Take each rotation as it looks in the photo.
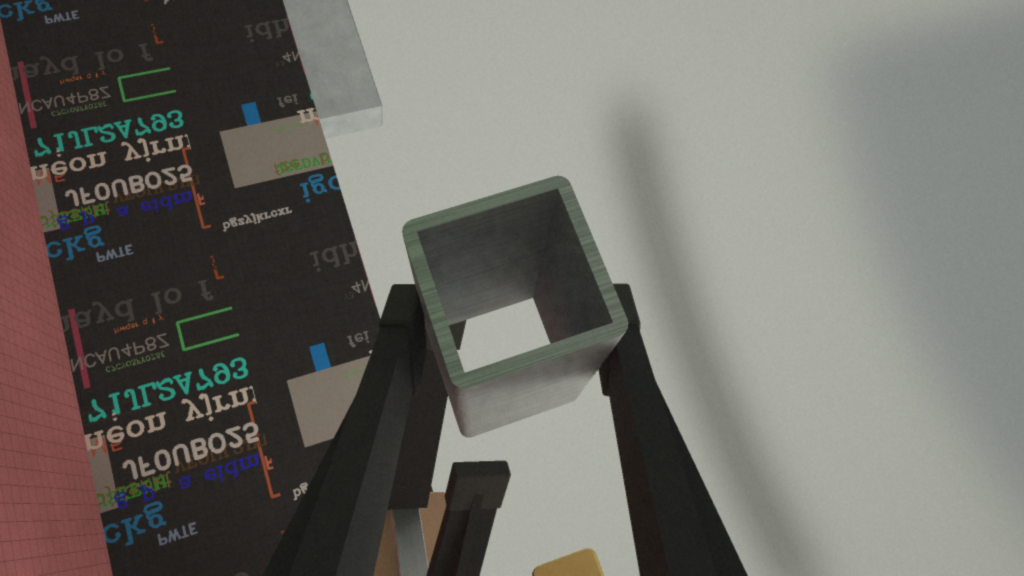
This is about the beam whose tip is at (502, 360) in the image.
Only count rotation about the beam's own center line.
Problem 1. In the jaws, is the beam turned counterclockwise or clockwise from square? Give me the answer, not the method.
counterclockwise
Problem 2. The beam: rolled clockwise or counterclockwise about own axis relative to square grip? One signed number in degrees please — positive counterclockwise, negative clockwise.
19.7
